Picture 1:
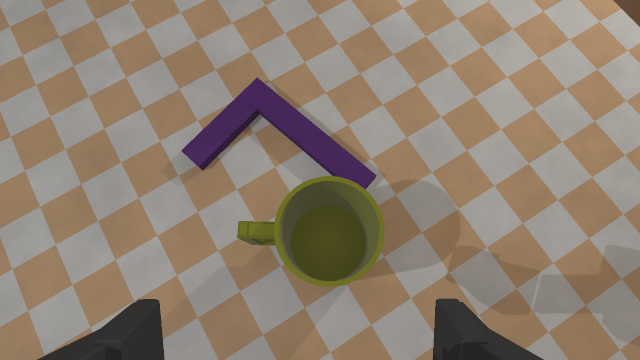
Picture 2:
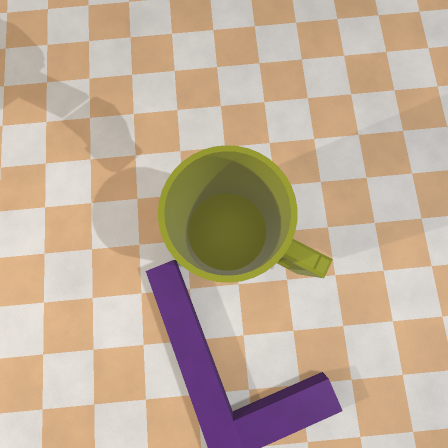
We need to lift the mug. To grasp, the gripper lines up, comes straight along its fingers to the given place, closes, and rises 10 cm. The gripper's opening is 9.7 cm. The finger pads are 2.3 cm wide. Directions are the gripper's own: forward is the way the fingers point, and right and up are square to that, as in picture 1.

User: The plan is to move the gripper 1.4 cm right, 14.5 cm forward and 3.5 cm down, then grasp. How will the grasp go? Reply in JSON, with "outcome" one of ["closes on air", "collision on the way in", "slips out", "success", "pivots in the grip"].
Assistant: {"outcome": "success"}

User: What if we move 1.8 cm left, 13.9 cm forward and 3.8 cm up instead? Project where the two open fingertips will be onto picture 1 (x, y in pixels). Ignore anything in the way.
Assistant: [217, 170] and [353, 169]

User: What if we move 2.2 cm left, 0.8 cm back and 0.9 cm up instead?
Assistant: [85, 321] and [374, 321]

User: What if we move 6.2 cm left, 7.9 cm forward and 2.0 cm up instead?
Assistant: [110, 219] and [282, 219]

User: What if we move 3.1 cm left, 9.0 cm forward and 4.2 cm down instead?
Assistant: [181, 311] and [337, 310]

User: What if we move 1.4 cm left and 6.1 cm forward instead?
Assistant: [186, 264] and [372, 264]

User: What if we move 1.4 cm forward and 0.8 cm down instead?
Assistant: [179, 329] and [422, 329]
